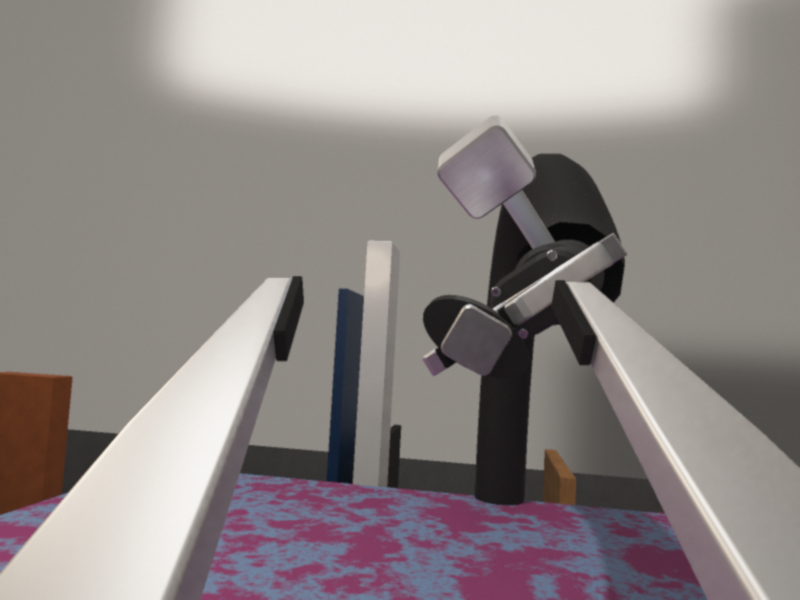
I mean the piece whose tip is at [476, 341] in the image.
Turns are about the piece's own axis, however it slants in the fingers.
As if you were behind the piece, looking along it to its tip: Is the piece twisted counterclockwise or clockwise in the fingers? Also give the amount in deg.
25° clockwise
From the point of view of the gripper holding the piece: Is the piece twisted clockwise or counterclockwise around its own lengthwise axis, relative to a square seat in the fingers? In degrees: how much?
25° clockwise
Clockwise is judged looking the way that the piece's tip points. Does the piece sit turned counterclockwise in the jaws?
No
